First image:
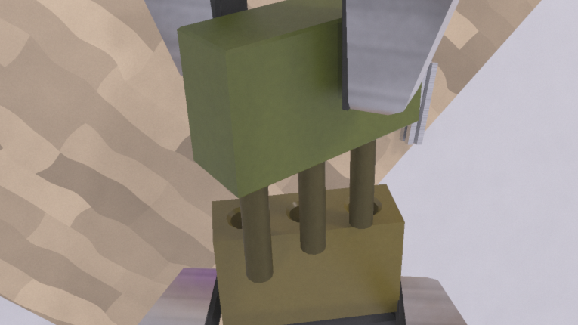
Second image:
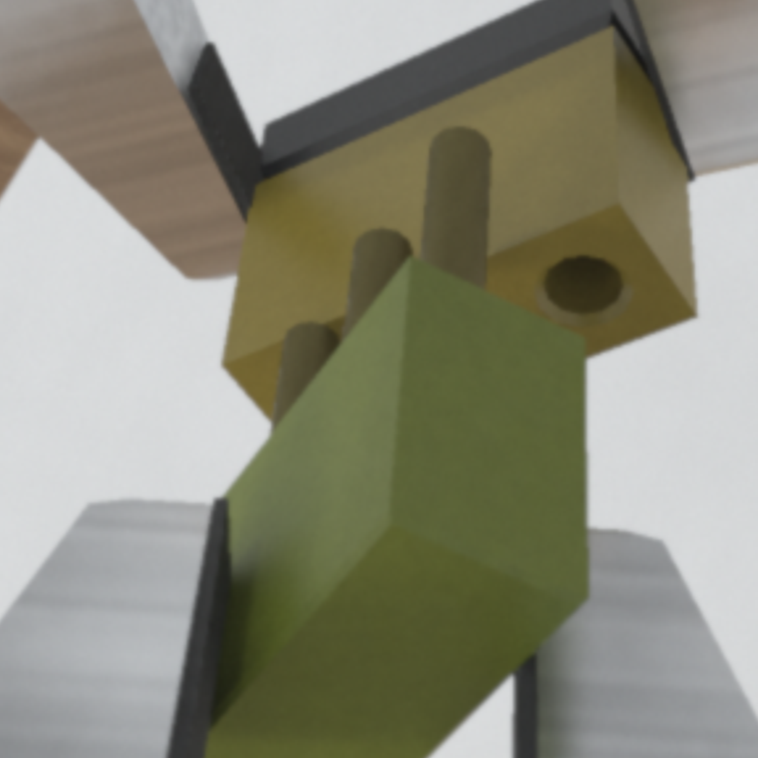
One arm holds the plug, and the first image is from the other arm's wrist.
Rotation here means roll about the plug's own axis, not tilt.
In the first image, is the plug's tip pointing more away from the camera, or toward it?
Away

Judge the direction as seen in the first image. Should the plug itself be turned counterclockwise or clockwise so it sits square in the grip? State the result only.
Counterclockwise
